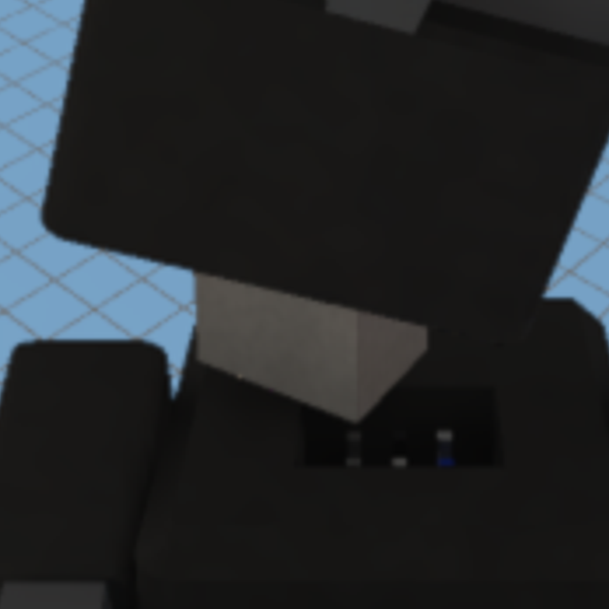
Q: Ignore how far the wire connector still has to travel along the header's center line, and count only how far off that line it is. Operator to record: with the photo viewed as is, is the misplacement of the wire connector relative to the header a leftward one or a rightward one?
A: Leftward
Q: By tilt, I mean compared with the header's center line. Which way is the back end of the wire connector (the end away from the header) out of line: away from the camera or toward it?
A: Toward it
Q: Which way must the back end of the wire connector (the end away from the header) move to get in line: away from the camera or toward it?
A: Away from the camera
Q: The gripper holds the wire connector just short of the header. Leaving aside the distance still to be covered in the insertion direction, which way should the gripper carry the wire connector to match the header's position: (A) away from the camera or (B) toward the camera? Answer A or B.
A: B
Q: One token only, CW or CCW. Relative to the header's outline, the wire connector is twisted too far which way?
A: CW
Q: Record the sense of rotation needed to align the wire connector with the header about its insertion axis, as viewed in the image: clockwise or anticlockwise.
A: anticlockwise
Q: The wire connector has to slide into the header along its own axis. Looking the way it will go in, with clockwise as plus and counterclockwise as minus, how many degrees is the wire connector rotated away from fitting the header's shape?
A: +30°
